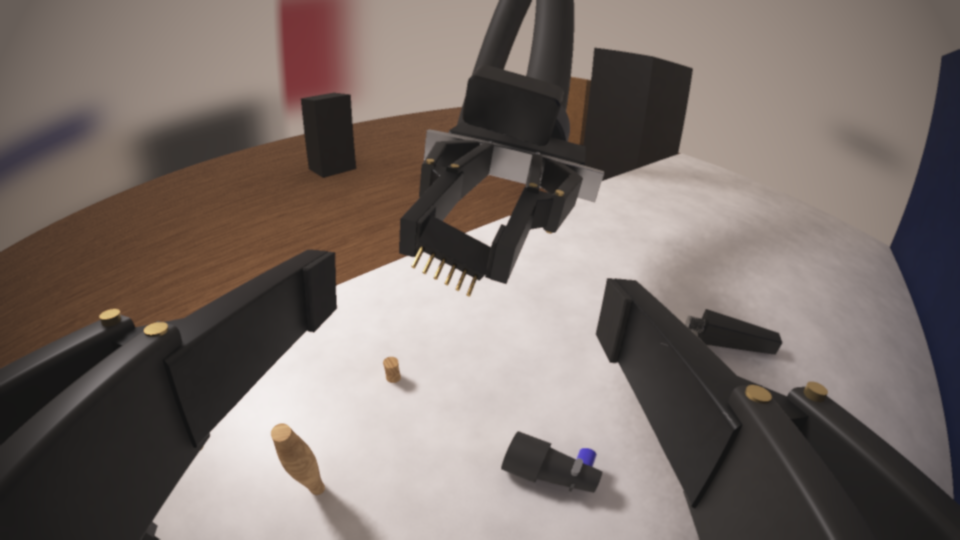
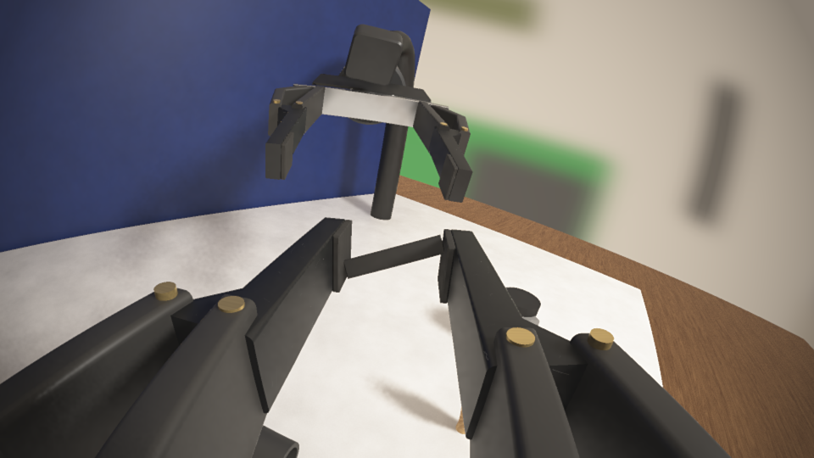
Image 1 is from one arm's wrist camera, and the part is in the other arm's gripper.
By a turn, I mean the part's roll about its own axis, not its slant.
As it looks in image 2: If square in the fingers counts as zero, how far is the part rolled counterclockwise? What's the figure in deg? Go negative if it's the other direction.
20

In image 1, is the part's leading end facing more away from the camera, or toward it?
toward

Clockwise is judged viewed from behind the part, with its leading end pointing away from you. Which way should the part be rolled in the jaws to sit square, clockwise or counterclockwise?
clockwise

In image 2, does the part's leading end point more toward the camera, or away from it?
away

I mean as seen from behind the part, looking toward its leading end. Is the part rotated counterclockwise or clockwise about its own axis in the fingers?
counterclockwise

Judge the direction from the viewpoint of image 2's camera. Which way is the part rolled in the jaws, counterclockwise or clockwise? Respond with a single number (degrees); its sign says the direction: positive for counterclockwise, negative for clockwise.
20
